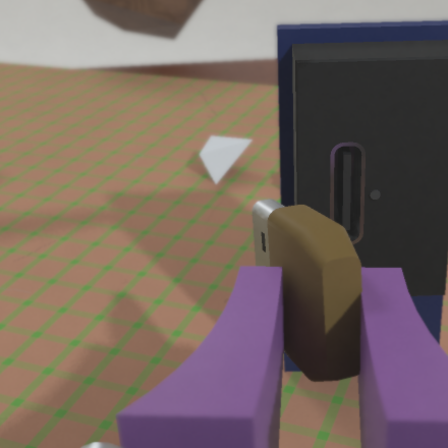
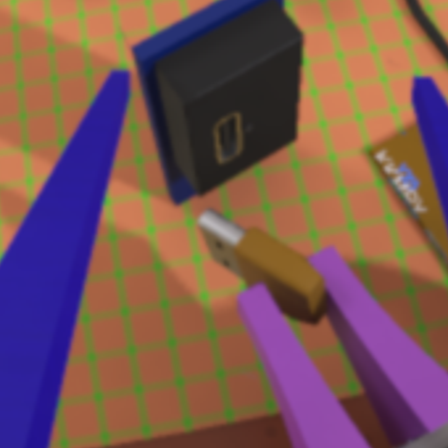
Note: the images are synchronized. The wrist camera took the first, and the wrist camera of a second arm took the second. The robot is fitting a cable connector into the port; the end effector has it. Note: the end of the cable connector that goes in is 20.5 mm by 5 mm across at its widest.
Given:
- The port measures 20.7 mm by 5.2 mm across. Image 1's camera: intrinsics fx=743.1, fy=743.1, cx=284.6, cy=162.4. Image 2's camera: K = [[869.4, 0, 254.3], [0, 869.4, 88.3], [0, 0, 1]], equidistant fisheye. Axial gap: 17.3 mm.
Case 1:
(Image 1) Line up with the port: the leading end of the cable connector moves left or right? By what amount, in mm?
right, 15.9 mm
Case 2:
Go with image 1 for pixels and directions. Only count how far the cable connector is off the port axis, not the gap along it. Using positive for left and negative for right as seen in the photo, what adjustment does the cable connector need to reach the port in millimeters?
-15.9 mm
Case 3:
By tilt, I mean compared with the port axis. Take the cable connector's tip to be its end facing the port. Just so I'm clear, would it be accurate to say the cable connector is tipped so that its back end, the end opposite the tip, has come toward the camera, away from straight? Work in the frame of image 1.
Yes
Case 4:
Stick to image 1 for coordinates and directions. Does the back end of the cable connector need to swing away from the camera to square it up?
Yes
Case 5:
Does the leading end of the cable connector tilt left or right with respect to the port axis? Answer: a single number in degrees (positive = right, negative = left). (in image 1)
-21
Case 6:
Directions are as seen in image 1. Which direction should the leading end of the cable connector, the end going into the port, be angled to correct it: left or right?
right
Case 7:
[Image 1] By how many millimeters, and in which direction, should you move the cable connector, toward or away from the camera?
1.1 mm toward the camera
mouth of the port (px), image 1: (347, 195)
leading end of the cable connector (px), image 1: (268, 256)
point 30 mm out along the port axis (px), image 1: (368, 277)
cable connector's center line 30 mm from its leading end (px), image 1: (342, 318)
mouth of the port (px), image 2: (228, 139)
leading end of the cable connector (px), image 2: (211, 234)
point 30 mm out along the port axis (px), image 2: (299, 238)
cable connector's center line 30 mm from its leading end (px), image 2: (317, 301)
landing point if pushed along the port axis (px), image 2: (173, 177)
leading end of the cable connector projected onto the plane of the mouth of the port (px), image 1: (267, 210)
